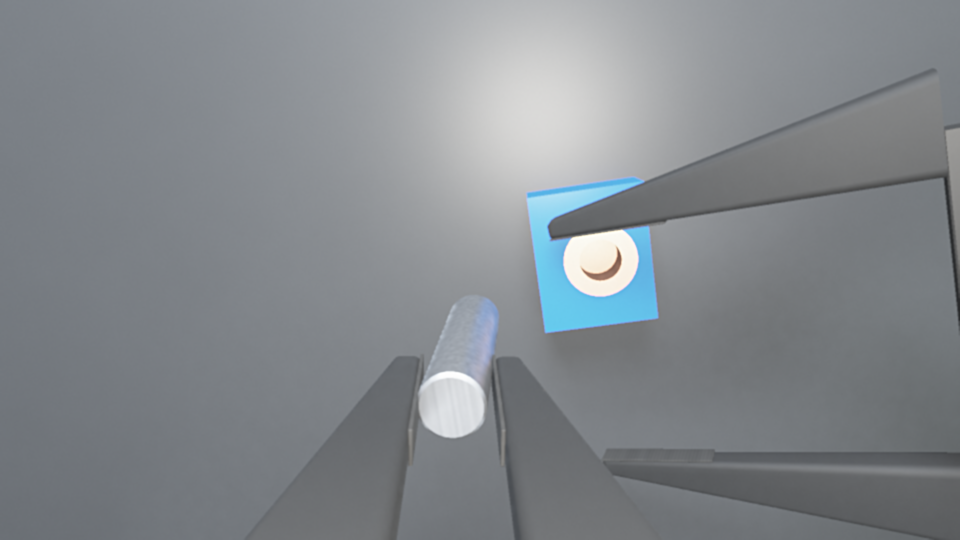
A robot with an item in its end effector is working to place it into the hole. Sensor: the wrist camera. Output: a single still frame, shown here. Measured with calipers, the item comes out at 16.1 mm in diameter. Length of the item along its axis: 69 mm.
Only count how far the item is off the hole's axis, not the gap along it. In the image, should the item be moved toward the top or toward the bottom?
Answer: Top
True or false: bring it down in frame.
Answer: False
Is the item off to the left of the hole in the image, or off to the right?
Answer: It's off to the left.
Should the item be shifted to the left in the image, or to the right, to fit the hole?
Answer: It should be shifted to the right.
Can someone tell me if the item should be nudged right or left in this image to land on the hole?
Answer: It should be nudged right.
